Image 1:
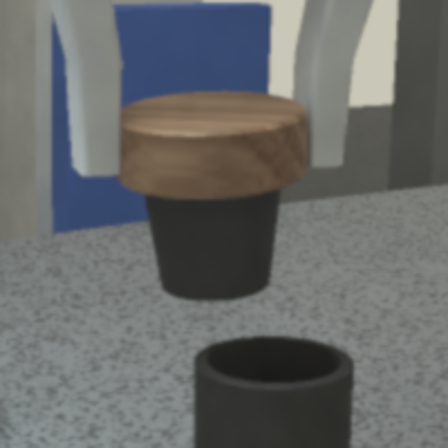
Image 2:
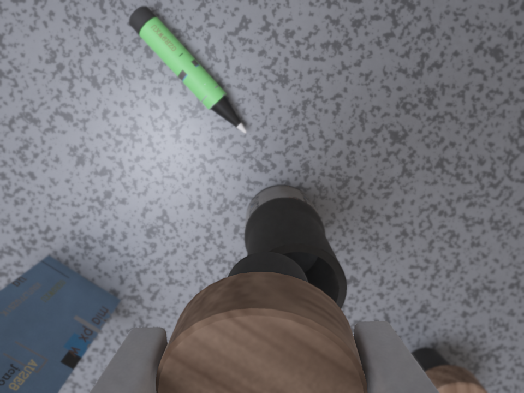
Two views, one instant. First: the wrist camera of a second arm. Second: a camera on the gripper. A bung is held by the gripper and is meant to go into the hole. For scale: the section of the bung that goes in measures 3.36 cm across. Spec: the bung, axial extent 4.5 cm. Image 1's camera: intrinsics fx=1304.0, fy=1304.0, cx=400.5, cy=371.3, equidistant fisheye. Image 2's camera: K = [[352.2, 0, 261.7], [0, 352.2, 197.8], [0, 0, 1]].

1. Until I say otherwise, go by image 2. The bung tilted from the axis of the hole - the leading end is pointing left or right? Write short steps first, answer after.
Leading end at (267, 288)
30 mm back along its center line: (262, 353)
If it were straight, that would be at (270, 347)
The difference has a component of 8.7 px left
At about 3.87 px/mm, that's 8.7 / 3.87 = 2.2 mm
Its tail end leans asin(2.2 / 30) = 4° that way, so its leading end points right
Answer: Right
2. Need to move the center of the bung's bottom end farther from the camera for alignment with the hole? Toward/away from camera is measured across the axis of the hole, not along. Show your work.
Image 2: leading end at (267, 288), hole at (296, 291)
Image 1: leading end at (215, 282), hole at (274, 360)
Let g be the gap along the axis, d the offset away from image 2's camera, and s the offset to the right in image 2
s ≈ -10.4 mm
In image 2 it looks -2.9 mm out along the axis: 0.51 g + 0.86 d + 0.06 s = -2.9
In image 1 it looks 19.3 mm out along the axis: 0.95 g - 0.29 d + 0.15 s = 19.3
Solving: g = 17.9 mm, d = -13.3 mm
Answer: Yes
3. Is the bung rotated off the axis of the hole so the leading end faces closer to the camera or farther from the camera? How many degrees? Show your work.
If it were straight, the bung would be seen about 30° from end-on
It's seen about 33° from end-on
Its tail end leans 33 - 30 = 3° farther from the camera, so its leading end points closer to the camera
Answer: Closer, 3 deg
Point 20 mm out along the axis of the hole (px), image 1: (276, 283)
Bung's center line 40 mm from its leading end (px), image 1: (210, 128)
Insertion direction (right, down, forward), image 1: [-0.05, 0.94, 0.33]
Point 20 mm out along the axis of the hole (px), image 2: (302, 321)
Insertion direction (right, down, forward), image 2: [-0.02, -0.26, 0.96]
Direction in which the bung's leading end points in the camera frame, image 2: [0.05, -0.32, 0.95]
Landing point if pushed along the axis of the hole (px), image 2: (265, 264)
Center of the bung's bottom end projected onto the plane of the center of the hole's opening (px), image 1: (214, 349)
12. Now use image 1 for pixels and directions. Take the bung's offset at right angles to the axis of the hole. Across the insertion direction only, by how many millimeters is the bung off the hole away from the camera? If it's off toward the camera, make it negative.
+7.5 mm
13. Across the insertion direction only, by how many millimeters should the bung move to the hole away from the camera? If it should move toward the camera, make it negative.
-7.5 mm
